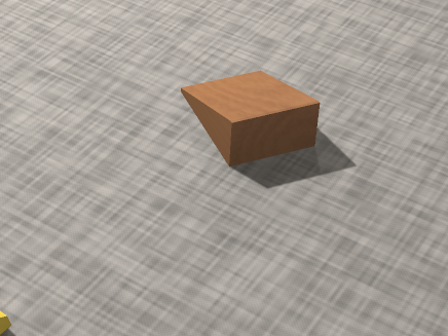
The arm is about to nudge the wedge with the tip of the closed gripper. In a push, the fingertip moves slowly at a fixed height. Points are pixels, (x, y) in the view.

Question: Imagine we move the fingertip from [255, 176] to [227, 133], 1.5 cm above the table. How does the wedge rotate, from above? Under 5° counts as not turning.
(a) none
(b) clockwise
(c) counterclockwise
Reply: b

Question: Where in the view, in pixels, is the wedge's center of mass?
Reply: [253, 113]

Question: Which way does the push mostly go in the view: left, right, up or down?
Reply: up
